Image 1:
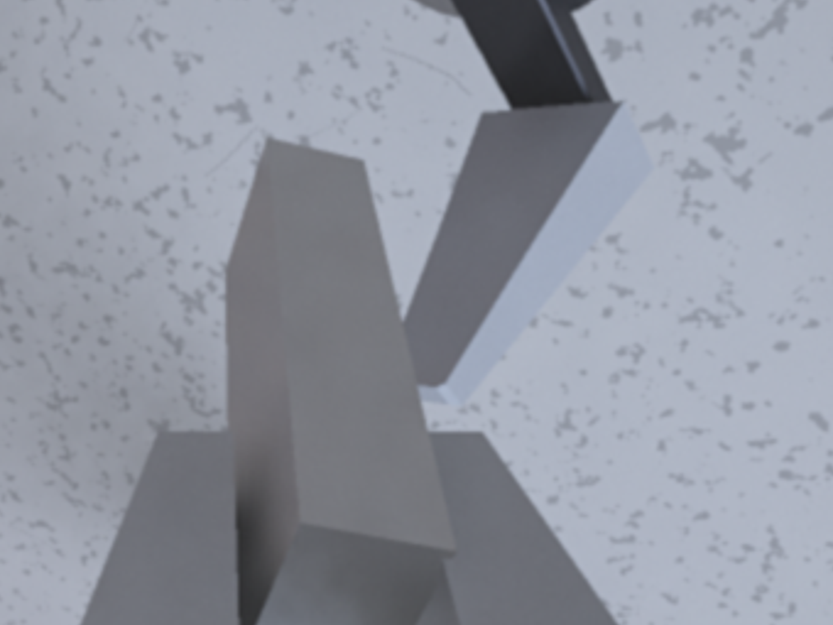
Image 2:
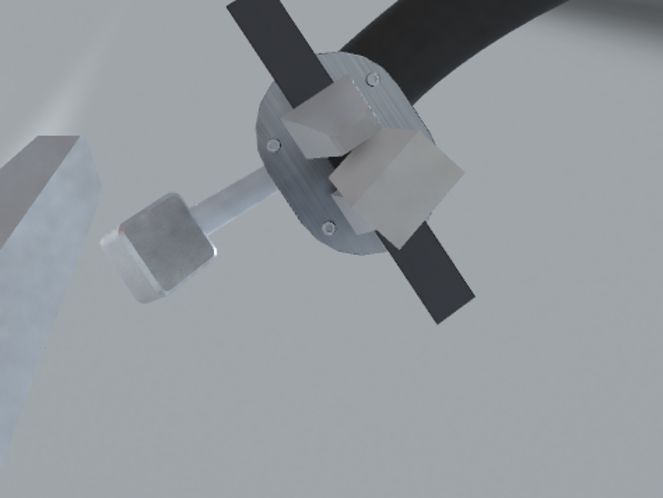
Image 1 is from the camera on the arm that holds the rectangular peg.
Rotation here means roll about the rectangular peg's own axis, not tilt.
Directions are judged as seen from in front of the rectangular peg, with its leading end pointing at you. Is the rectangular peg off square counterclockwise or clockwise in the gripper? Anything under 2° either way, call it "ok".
counterclockwise
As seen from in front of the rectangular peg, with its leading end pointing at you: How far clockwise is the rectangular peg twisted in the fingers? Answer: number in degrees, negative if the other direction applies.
-14
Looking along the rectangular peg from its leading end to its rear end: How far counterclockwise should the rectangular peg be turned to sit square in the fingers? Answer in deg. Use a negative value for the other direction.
-14
